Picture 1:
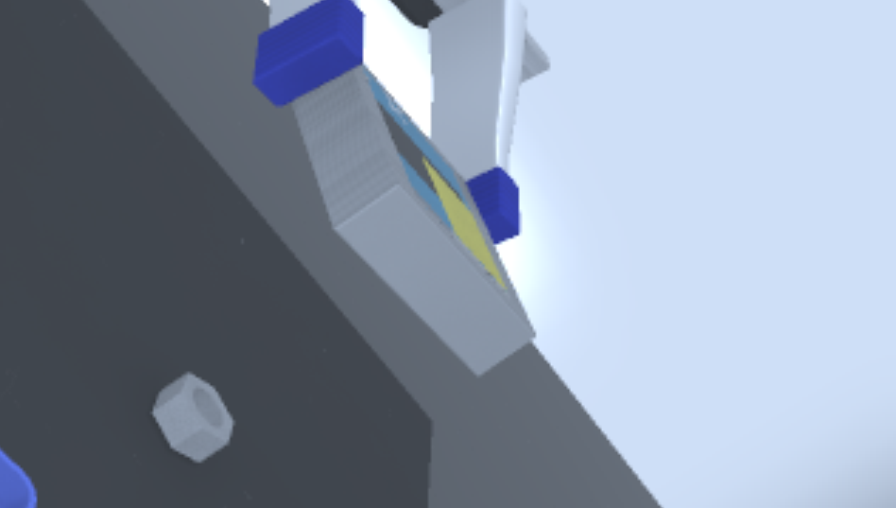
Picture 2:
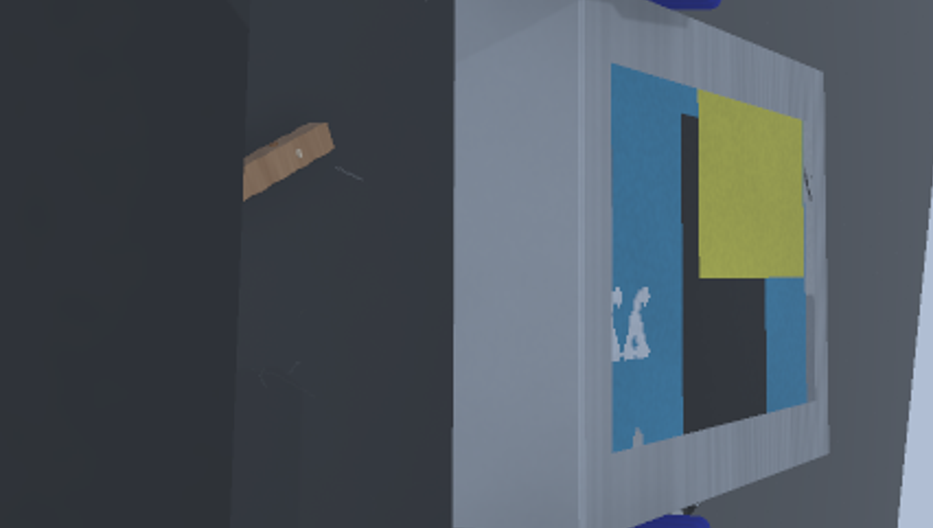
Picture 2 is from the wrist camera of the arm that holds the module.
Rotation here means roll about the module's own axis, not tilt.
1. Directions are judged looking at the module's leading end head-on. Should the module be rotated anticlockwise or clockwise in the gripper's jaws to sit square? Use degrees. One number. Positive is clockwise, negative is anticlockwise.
-1.9
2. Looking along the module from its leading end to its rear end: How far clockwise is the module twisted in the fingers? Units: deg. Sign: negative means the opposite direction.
1.9
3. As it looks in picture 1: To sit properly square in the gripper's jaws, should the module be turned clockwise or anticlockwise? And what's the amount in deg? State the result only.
Anticlockwise, 1.9°
